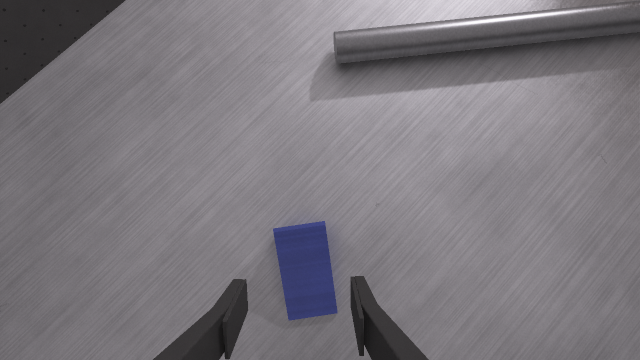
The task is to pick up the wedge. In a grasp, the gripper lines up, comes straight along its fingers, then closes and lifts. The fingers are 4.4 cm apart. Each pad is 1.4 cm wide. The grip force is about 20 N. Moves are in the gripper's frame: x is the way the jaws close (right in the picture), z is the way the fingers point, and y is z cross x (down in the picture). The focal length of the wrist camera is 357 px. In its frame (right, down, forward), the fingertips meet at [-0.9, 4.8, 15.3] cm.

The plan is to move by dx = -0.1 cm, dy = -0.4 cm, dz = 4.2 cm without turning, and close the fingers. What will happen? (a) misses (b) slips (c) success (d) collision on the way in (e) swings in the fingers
c

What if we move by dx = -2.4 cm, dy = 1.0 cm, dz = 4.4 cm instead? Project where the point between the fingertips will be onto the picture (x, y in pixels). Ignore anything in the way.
[261, 274]

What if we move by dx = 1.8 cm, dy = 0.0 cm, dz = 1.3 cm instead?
[340, 279]

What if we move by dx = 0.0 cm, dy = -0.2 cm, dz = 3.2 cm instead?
[302, 261]
